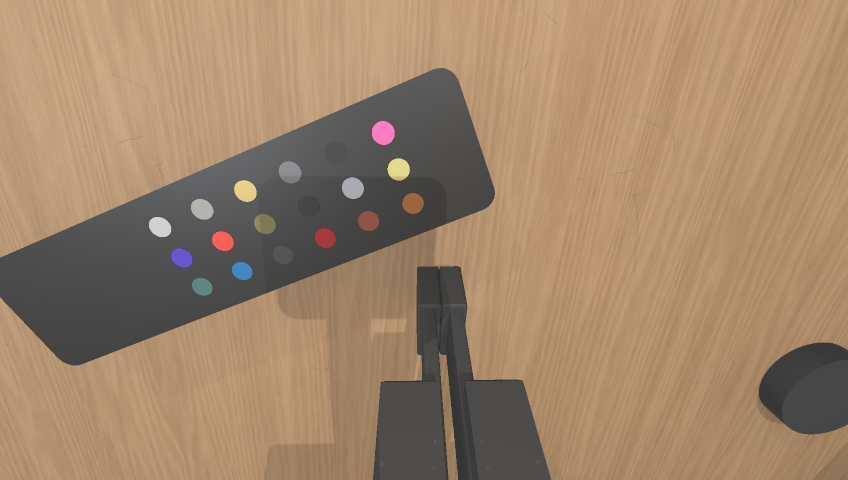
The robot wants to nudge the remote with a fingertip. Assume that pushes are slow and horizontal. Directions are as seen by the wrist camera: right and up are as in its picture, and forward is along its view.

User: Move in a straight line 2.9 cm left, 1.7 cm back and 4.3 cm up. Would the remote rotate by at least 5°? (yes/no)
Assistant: yes
